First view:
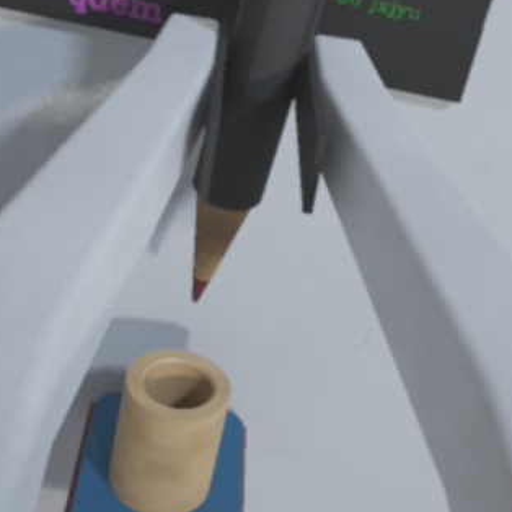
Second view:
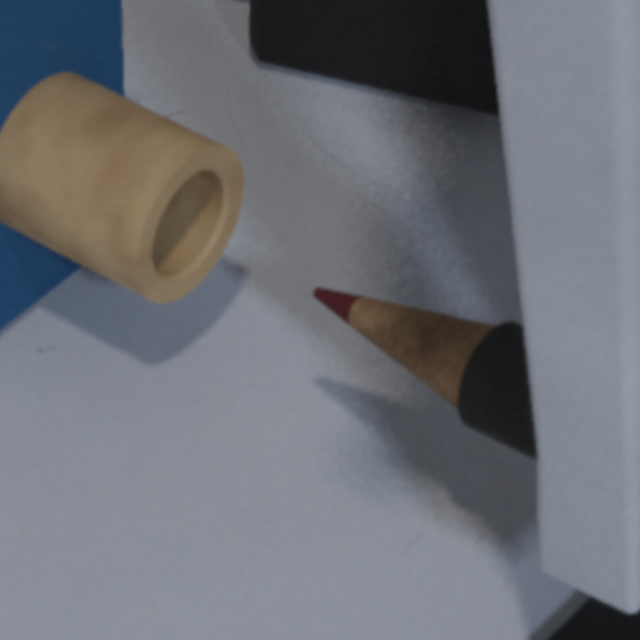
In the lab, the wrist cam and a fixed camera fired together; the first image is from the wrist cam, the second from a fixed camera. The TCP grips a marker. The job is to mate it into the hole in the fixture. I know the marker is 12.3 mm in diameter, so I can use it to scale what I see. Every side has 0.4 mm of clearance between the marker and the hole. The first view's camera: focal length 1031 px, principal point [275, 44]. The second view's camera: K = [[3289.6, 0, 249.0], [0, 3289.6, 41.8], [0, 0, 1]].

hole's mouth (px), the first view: [178, 382]
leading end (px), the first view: [194, 300]
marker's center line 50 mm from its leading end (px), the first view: [264, 60]
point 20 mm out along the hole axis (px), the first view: [197, 292]
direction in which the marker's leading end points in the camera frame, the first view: [-0.26, 0.87, 0.43]
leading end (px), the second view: [316, 292]
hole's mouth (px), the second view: [191, 224]
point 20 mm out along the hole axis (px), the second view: [332, 296]
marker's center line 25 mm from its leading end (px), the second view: [494, 375]
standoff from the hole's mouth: 17.7 mm
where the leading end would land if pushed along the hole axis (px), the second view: [192, 229]
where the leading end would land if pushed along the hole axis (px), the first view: [178, 380]

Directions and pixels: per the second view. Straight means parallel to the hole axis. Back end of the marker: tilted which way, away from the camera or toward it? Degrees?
Toward the camera, 7°

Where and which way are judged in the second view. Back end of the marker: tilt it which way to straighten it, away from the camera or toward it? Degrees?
Away from the camera, 7°

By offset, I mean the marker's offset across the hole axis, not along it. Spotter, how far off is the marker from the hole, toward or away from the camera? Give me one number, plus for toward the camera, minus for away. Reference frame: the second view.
-0.6 mm

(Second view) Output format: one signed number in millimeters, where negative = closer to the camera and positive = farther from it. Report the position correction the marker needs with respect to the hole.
-0.6

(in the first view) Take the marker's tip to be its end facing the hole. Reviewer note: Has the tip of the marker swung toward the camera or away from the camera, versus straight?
The tip has swung 6° away from the camera.

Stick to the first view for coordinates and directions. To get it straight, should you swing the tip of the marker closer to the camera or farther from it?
closer

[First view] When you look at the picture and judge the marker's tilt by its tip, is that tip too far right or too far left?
The tip is too far left.

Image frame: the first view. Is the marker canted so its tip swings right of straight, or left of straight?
Left

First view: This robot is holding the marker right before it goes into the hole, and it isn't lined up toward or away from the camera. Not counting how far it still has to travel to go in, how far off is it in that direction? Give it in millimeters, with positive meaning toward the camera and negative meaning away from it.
-0.7 mm

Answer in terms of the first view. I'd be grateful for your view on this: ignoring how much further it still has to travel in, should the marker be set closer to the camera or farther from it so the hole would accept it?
closer
